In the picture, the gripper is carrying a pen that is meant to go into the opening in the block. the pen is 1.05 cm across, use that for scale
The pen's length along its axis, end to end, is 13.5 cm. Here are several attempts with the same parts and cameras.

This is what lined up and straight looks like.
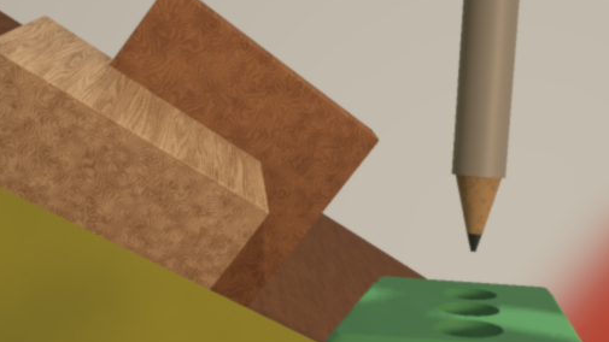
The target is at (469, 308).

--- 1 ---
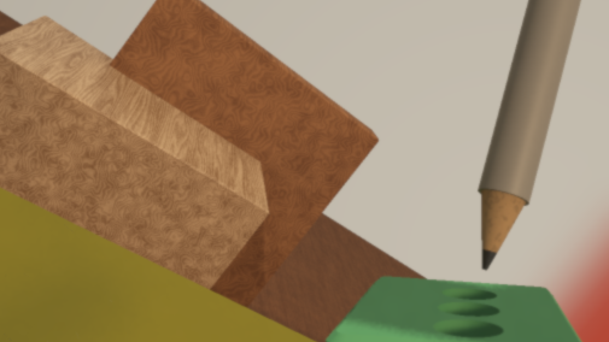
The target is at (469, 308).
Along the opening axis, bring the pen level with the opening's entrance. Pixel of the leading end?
(481, 312)

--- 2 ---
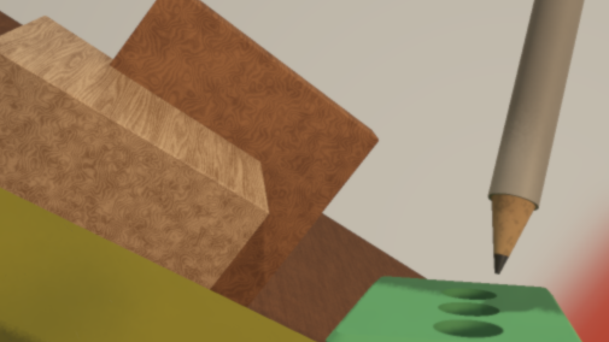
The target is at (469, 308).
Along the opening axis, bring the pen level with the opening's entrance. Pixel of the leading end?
(493, 313)
